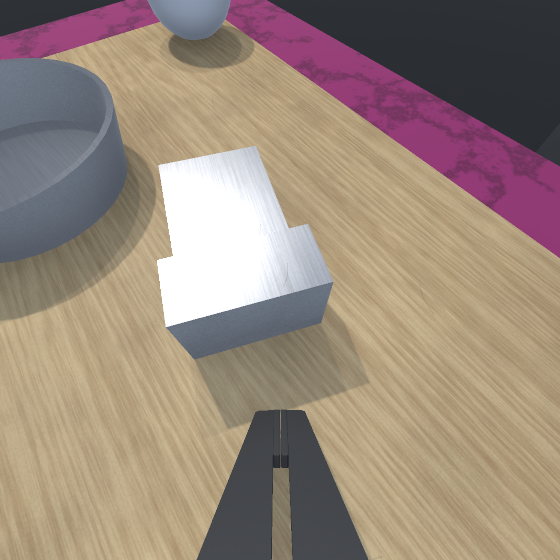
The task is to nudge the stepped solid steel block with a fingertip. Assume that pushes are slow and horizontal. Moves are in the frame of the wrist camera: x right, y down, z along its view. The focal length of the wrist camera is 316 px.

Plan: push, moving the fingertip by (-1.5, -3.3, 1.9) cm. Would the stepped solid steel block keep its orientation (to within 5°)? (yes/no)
yes
